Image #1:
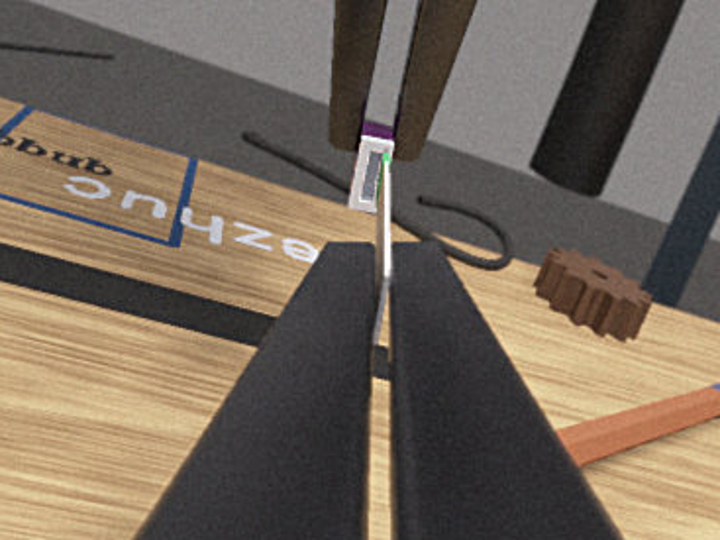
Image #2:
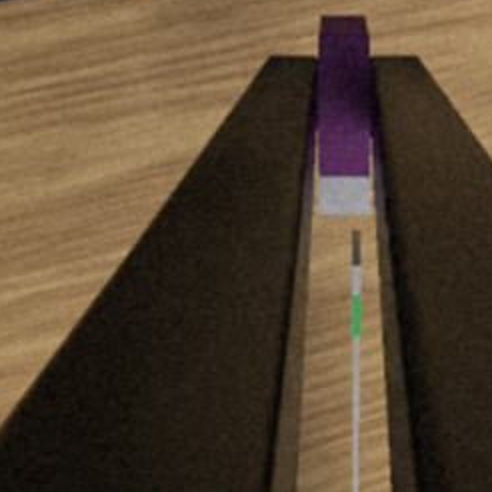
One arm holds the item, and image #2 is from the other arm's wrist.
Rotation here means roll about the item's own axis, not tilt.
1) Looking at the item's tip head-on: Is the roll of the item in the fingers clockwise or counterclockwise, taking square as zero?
counterclockwise
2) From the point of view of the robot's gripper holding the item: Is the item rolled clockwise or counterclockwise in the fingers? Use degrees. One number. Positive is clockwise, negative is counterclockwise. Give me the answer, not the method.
9
